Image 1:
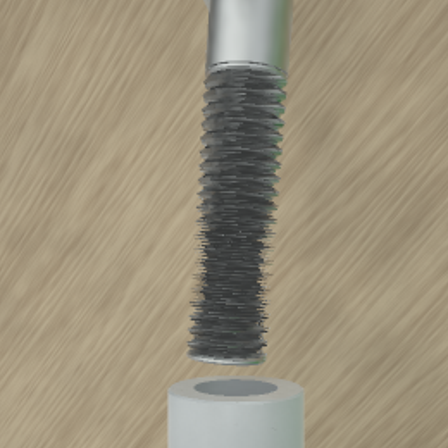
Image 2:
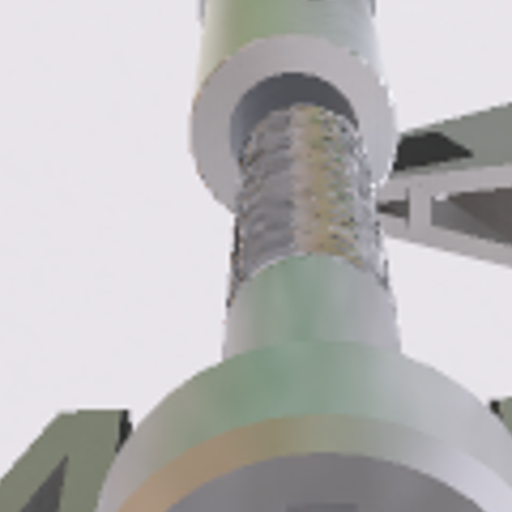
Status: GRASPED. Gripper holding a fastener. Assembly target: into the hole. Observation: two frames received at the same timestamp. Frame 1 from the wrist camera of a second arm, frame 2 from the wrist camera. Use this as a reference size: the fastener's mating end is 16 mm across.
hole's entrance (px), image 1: [235, 387]
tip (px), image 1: [226, 359]
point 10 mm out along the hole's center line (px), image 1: [235, 335]
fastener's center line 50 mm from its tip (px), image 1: [245, 93]
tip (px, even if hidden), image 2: [303, 164]
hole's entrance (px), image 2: [293, 134]
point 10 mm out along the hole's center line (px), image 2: [295, 163]
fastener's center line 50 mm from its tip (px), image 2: [310, 325]
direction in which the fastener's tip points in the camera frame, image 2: [0.02, -0.16, 0.99]
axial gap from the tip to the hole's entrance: 6 mm
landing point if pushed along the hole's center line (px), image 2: [302, 148]
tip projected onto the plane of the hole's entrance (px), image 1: [226, 388]
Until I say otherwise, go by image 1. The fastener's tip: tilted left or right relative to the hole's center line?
left
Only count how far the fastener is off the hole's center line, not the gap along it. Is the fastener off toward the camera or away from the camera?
toward the camera
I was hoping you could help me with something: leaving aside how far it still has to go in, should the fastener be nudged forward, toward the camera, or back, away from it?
back
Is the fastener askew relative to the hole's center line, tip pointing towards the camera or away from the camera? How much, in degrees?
towards, 1 deg
